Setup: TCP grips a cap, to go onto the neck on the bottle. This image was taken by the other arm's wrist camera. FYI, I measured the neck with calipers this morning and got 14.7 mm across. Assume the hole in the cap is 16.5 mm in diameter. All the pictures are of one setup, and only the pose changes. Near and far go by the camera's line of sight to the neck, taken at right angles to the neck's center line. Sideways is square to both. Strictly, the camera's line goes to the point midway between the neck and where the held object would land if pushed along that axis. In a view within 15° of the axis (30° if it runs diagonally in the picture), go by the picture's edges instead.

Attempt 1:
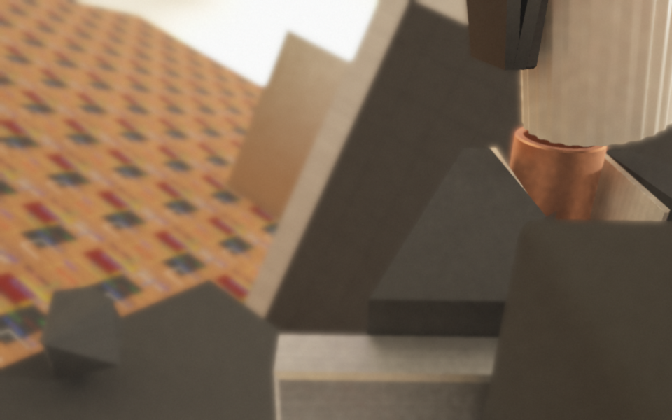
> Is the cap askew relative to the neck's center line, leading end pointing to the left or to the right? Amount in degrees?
Right, 9.0°
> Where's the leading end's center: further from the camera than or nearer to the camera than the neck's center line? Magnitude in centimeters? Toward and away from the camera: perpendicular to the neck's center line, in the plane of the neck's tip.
Nearer, 0.07 cm
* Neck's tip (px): [560, 136]

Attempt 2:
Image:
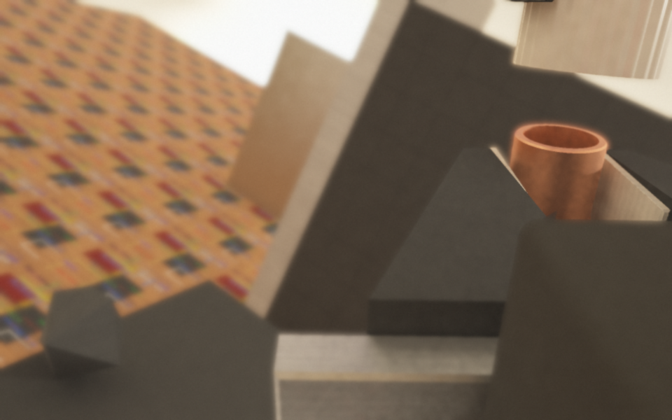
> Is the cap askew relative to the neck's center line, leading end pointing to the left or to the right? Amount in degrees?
Left, 1.0°
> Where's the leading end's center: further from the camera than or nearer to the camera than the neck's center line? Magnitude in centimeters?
Further, 0.15 cm
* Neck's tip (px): [560, 136]

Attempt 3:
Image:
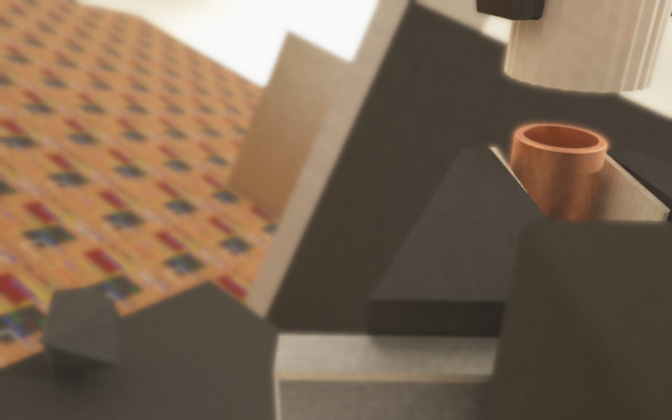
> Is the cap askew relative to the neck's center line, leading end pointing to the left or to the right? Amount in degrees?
Left, 0.1°
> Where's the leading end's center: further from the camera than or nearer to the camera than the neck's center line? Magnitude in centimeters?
Further, 0.04 cm
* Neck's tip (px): [560, 136]

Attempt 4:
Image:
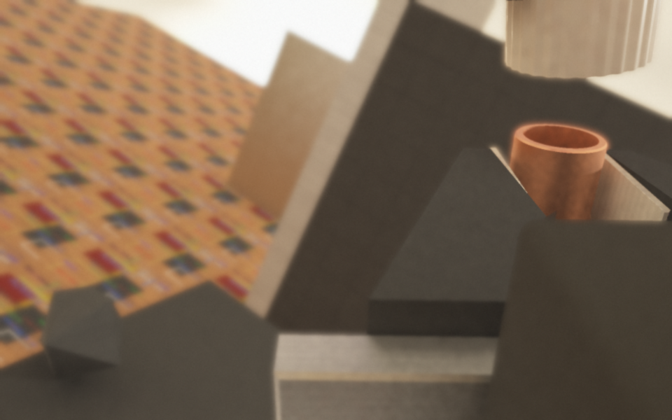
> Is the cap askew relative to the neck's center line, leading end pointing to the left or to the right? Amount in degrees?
Right, 6.3°
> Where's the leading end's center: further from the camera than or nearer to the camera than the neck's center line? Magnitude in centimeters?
Further, 0.19 cm
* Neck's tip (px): [560, 136]
